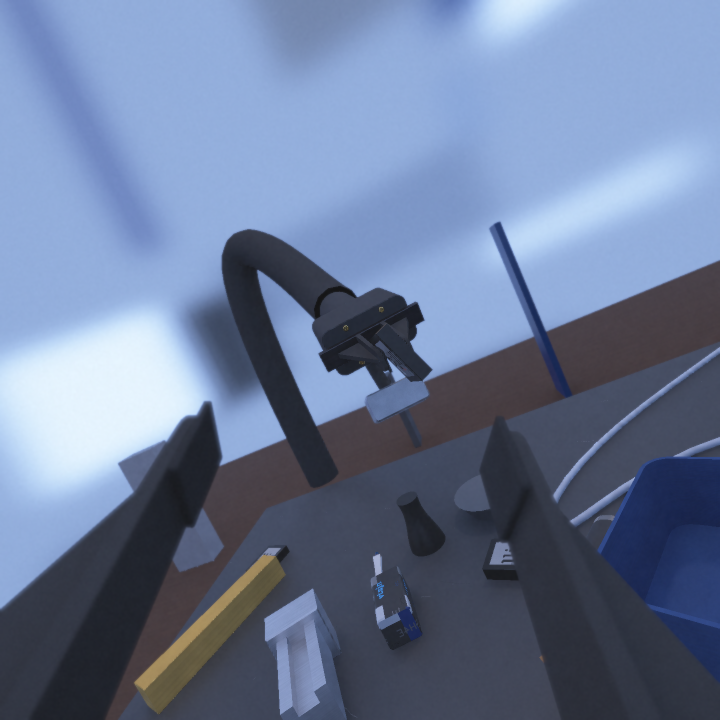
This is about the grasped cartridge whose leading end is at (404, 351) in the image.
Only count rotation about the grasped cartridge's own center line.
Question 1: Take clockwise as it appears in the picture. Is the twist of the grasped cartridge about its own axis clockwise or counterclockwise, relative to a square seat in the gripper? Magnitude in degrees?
counterclockwise, 17°
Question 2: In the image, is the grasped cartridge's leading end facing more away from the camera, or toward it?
toward
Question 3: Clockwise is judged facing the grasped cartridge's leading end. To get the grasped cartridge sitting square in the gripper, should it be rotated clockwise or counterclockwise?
clockwise
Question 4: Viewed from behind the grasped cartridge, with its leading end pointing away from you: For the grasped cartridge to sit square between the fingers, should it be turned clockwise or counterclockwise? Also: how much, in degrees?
counterclockwise, 17°
